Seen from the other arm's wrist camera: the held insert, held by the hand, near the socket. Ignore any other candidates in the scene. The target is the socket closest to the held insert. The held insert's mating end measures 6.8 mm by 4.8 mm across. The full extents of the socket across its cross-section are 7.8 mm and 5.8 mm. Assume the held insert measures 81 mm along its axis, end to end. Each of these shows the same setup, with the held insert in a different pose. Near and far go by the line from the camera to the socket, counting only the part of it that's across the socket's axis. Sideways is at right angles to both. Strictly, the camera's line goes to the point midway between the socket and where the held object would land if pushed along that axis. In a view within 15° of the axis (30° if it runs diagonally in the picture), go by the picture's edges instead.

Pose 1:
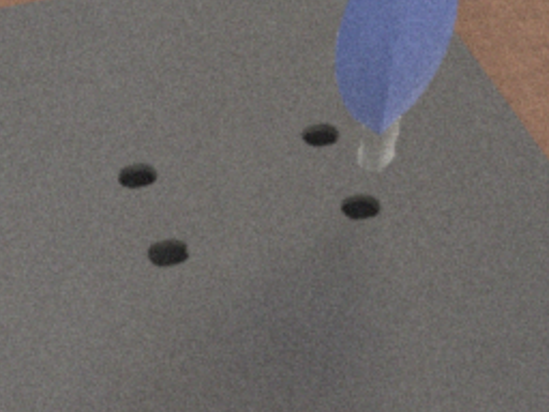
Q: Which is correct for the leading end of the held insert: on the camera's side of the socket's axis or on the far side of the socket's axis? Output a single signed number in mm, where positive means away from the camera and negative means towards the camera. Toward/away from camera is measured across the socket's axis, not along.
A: 1.4

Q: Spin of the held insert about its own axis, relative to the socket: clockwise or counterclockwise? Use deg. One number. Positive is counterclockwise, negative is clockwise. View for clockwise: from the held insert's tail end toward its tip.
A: 26.1

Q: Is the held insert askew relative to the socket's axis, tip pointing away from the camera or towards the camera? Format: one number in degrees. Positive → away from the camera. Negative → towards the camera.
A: 7.7
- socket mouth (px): (360, 206)
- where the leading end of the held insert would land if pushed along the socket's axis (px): (360, 200)

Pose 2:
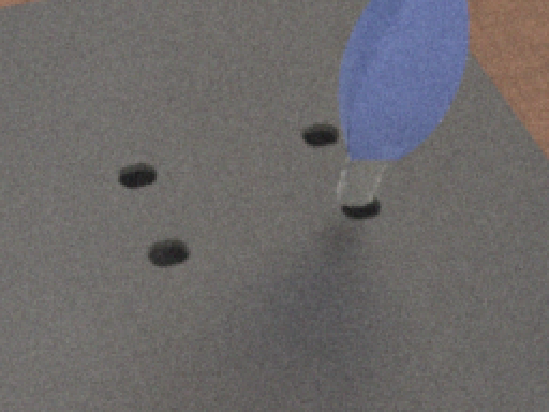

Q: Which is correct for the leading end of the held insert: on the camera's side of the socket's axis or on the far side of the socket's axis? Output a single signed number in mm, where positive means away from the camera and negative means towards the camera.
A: -2.9

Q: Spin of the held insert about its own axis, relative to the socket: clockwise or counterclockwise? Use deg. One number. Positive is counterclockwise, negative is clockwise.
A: -13.9

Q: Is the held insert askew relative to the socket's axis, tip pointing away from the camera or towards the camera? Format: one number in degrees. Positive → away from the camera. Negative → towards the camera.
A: 0.6
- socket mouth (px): (360, 206)
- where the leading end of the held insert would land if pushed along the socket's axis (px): (347, 214)

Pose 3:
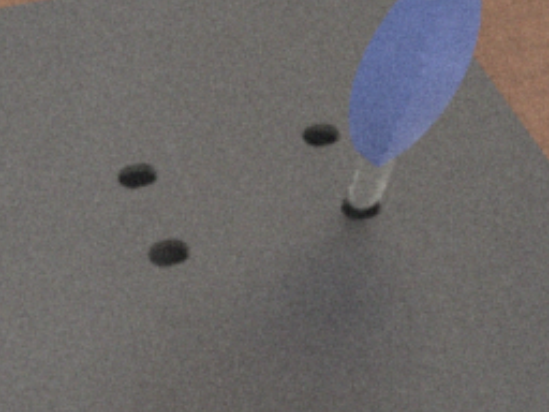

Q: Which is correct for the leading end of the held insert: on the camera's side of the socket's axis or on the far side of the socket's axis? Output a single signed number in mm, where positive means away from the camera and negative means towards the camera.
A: -0.4

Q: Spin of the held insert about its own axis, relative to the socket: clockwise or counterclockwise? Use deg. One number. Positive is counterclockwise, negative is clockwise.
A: 22.2

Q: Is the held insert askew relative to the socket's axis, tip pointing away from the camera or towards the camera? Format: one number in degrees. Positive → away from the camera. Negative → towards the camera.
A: -1.8
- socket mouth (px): (360, 206)
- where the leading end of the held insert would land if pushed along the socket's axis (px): (359, 208)

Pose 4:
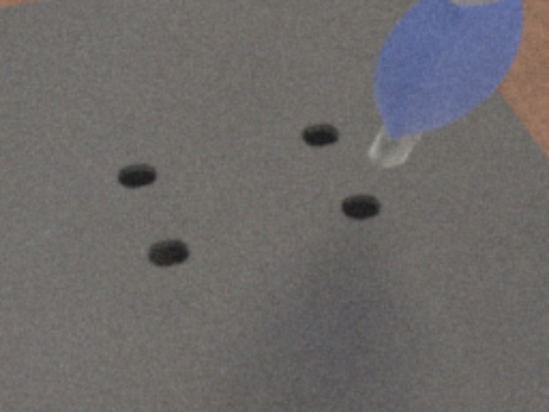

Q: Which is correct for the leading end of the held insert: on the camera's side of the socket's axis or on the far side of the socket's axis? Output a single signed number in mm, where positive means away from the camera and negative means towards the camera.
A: 3.1

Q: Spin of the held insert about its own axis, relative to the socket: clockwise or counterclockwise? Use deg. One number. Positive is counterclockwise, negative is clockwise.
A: -1.8

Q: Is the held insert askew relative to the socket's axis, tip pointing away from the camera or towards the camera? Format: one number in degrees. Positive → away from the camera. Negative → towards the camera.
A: 14.2
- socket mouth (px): (360, 206)
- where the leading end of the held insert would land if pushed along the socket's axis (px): (371, 197)

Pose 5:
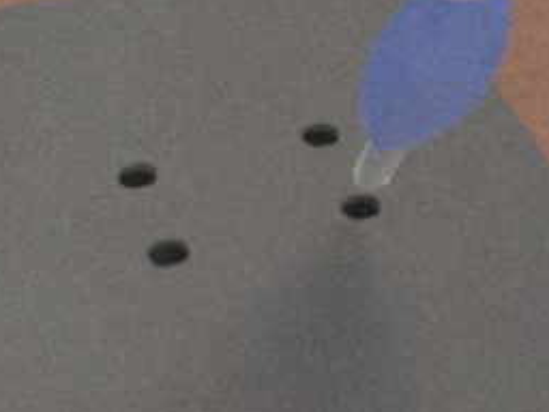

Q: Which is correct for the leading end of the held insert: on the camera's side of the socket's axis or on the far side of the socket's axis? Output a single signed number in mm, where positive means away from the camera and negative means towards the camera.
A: -1.6

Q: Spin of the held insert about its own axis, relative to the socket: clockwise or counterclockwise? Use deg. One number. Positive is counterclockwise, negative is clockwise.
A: 0.0

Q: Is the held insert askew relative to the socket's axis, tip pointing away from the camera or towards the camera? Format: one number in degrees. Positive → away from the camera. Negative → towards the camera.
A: 6.7
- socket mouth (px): (360, 206)
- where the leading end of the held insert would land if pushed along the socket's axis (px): (357, 212)

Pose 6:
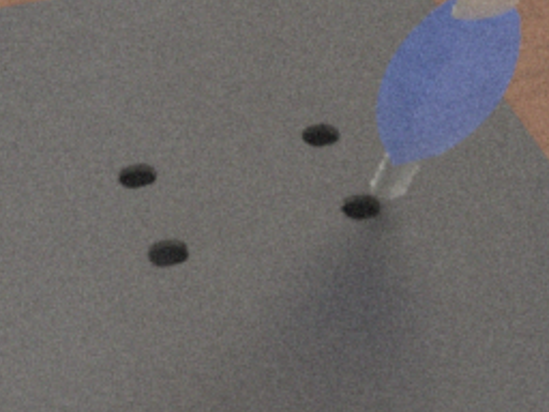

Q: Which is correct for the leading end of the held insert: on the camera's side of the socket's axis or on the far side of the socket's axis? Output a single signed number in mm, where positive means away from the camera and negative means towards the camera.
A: 2.9

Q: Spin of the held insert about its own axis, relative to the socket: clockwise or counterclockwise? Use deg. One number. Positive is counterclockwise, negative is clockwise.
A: 0.0

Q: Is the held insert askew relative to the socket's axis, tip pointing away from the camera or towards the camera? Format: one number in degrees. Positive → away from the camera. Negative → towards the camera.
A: 6.8
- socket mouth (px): (360, 206)
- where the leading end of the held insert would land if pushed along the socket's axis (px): (382, 201)

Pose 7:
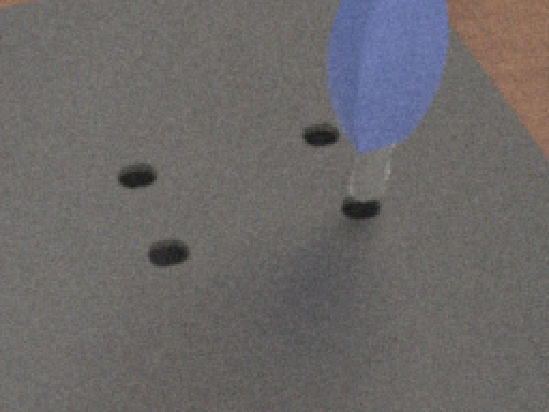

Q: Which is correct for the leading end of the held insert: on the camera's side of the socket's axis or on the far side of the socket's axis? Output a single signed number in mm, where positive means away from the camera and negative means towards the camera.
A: 0.2

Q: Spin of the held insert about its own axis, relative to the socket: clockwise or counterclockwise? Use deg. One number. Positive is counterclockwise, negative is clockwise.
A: 2.7

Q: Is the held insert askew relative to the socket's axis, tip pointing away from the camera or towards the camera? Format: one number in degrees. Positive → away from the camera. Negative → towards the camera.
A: -1.9
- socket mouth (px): (360, 206)
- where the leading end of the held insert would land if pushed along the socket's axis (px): (362, 206)

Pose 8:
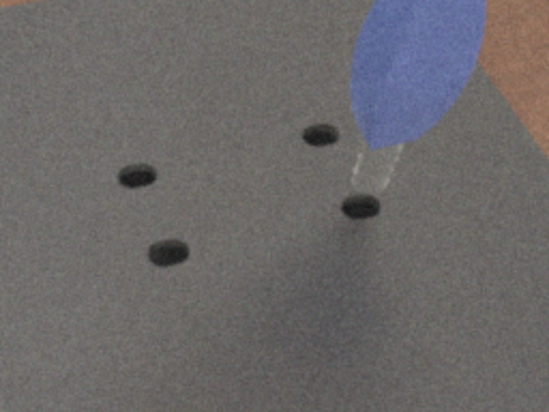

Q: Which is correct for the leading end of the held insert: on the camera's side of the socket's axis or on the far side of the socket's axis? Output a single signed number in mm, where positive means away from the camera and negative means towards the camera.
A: 0.0

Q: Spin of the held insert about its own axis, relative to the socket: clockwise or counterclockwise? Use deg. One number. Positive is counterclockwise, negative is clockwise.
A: 0.0

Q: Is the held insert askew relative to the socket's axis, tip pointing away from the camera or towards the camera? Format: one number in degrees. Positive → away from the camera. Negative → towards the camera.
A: 0.0
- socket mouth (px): (360, 206)
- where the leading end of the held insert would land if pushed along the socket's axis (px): (360, 206)
